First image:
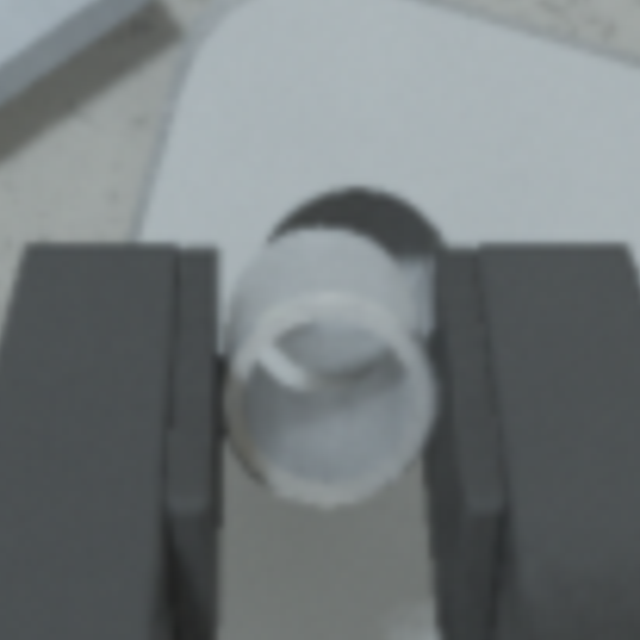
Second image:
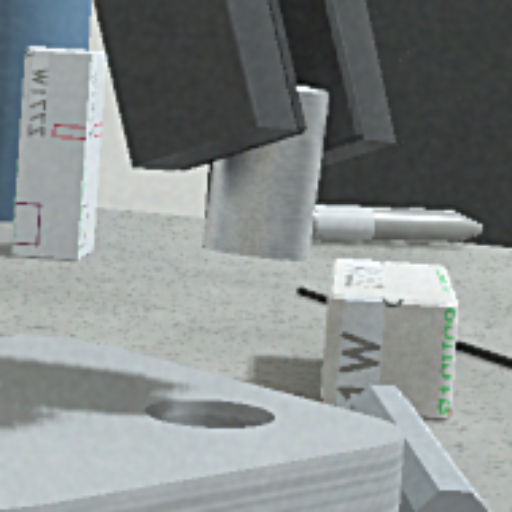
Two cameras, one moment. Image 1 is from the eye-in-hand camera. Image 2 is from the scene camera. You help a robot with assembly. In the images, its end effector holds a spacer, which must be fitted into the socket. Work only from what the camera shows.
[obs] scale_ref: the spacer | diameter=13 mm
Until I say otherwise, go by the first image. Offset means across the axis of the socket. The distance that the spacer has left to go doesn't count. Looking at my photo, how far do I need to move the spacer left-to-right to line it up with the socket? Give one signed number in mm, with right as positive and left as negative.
+4.4 mm
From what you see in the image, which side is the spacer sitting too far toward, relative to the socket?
The left
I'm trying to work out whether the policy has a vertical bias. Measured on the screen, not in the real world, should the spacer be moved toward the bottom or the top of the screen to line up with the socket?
Bottom
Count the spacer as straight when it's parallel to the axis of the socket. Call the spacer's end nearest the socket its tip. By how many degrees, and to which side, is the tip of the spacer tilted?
4° to the right
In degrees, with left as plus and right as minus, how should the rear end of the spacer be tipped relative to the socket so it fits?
-4°
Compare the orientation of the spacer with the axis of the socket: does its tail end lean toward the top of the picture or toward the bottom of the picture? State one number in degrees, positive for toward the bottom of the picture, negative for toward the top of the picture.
-2
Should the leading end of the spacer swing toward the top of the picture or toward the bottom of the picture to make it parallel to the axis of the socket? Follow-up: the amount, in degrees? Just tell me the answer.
2 degrees up
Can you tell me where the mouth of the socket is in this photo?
(354, 286)
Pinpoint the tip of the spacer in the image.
(320, 322)
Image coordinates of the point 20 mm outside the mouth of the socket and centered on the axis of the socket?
(385, 356)
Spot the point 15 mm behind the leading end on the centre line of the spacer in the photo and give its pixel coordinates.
(325, 378)
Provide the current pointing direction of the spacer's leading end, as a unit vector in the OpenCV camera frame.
[0.00, -0.29, 0.96]
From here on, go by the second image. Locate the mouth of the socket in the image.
(210, 413)
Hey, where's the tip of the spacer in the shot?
(255, 253)
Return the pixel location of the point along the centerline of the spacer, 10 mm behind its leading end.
(265, 171)
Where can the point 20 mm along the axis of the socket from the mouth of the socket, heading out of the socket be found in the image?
(221, 247)
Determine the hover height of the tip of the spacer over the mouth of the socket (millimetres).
19.3
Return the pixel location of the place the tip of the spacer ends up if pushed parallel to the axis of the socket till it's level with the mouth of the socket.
(244, 410)
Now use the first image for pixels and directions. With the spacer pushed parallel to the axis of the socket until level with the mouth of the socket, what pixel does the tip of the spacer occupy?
(298, 258)
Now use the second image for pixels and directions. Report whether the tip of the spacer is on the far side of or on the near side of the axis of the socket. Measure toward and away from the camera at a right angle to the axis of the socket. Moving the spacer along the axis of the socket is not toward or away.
Far side
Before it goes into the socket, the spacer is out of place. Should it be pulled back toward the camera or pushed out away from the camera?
Pulled back
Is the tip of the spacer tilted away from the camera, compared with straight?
No
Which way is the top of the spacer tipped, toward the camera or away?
away
